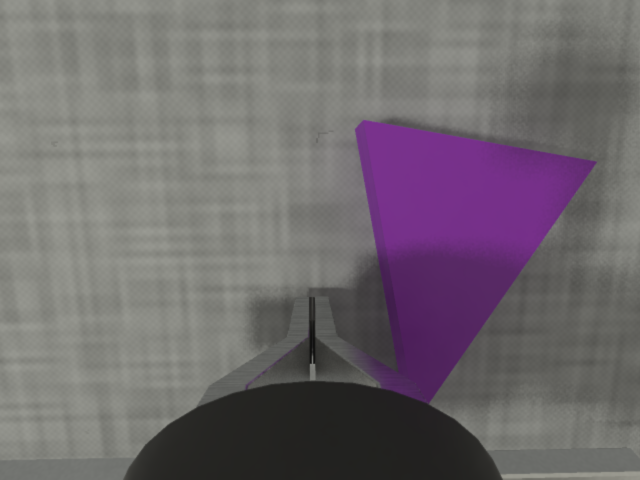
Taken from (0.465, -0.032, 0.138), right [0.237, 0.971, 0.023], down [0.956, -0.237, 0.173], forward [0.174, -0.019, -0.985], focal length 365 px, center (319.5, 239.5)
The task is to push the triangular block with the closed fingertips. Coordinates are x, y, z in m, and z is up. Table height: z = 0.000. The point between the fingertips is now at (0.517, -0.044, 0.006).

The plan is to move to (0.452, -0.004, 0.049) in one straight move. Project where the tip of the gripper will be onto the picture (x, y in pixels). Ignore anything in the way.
(412, 92)

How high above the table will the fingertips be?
0.049 m

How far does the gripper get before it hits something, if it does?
All the way
